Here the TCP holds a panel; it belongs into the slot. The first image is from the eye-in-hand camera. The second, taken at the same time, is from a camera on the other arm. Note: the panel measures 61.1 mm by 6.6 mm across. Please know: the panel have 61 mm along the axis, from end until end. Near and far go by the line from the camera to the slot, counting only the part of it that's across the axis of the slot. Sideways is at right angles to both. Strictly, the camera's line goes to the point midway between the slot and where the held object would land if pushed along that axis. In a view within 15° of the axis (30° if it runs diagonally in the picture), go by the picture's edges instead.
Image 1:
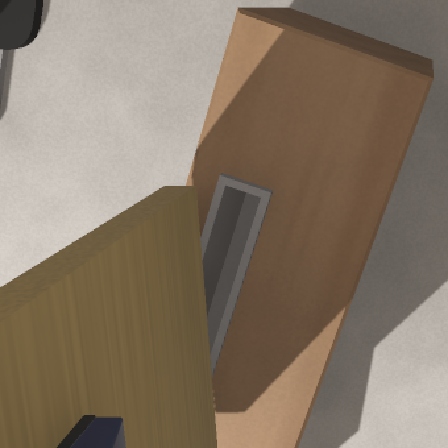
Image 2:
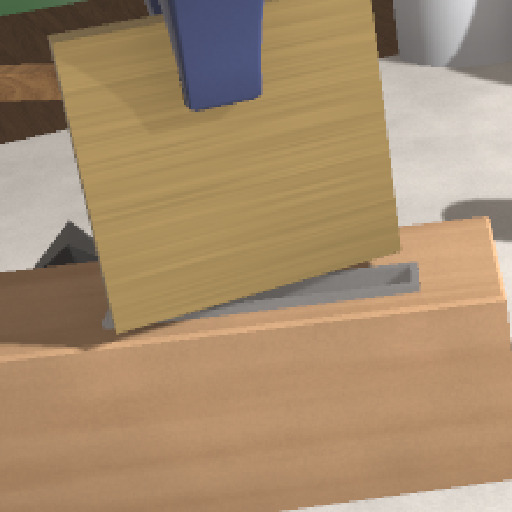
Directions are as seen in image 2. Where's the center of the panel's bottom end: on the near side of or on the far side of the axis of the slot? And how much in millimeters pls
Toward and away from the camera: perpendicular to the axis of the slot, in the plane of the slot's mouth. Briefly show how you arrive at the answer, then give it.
Image 2: leading end at (262, 284), slot at (265, 291)
Image 1: leading end at (192, 321), slot at (203, 318)
Let g be the gap along the axis, d the offset away from image 2's camera, and s the offset to the right in image 2
s ≈ -0.4 mm
In image 2 it looks 1.4 mm out along the axis: 0.89 g + 0.45 d = 1.4
In image 1 it looks -1.5 mm across the axis (right is positive): 0.9 d + 0.43 s = -1.5
Solving: g = 2.3 mm, d = -1.5 mm
So: near side, 1.5 mm

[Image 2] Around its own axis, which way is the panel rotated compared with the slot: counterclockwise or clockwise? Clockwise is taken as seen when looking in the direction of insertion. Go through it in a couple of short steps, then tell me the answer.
Across its leading end, its midline runs from (114, 327) to (396, 246)
Matched to the slot, that would run from (115, 302) to (405, 267)
So it's rolled about 20° counterclockwise
So: counterclockwise

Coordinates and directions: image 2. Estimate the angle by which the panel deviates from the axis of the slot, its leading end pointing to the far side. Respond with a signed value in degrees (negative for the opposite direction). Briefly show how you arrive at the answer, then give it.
If it were straight, the panel would be seen about 64° from end-on
It's seen about 62° from end-on
Its back end leans 64 - 62 = 2° to the near side, so its leading end points to the far side
So: +2
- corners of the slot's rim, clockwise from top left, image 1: (225, 185), (260, 197), (182, 440), (150, 430)
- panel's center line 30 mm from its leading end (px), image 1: (120, 410)
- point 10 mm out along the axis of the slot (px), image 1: (185, 343)
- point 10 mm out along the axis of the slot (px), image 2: (258, 249)
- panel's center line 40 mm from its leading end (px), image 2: (232, 109)
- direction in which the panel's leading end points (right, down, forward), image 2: [0.07, 0.93, 0.36]
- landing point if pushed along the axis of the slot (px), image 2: (263, 294)
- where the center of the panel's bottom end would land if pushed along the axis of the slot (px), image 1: (196, 316)
